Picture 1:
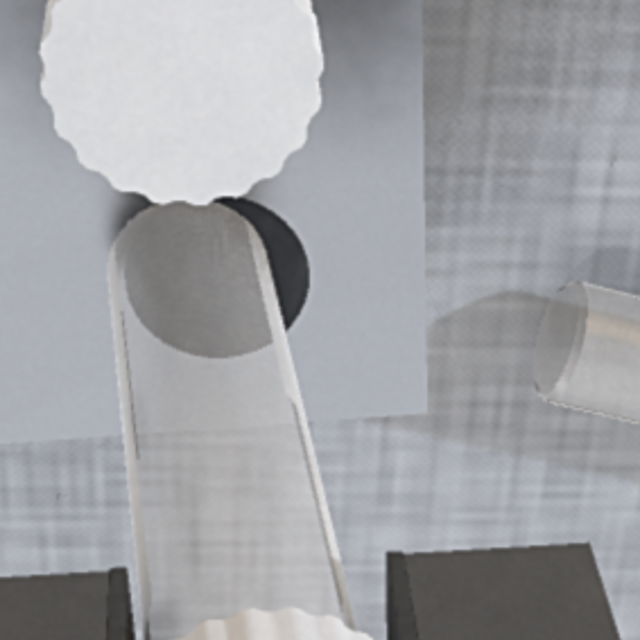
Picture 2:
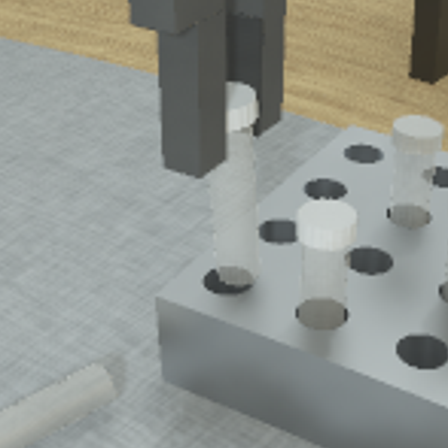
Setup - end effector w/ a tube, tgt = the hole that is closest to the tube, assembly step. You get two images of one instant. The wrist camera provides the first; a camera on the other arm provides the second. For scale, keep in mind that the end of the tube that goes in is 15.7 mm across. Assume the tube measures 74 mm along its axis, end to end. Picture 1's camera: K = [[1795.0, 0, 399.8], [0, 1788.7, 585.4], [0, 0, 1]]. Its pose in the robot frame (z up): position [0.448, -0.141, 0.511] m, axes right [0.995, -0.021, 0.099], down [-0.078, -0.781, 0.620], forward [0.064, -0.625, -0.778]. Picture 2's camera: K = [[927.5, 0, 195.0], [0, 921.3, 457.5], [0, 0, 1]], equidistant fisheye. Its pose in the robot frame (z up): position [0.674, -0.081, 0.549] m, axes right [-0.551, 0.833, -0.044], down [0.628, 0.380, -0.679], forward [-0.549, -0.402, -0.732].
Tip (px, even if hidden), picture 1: (187, 266)
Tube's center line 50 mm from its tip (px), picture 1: (239, 574)
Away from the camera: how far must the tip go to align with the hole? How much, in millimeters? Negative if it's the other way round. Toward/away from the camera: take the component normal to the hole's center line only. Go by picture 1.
3
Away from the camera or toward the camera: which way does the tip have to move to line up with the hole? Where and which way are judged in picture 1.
Away
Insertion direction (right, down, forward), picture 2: [0.04, 0.68, 0.73]
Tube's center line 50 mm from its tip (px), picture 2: (230, 158)
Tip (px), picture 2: (239, 273)
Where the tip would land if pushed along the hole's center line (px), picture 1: (187, 255)
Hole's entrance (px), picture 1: (217, 278)
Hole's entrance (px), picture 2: (228, 280)
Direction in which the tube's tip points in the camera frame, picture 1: [-0.17, -0.62, 0.77]
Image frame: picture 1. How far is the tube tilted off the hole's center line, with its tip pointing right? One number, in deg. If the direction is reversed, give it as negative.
-4
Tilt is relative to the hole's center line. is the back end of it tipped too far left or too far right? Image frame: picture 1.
right
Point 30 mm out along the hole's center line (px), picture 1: (224, 444)
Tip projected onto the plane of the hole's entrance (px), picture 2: (239, 278)
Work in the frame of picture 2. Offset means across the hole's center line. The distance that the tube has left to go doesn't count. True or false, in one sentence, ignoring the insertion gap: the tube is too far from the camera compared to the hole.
True, it is too far from the camera.
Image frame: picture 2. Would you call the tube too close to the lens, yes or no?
No
